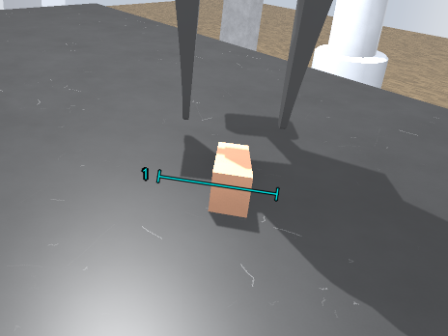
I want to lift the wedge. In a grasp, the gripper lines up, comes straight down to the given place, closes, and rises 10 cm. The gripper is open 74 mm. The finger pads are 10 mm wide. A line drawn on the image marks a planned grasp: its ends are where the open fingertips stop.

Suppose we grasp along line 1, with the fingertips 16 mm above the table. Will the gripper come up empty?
No
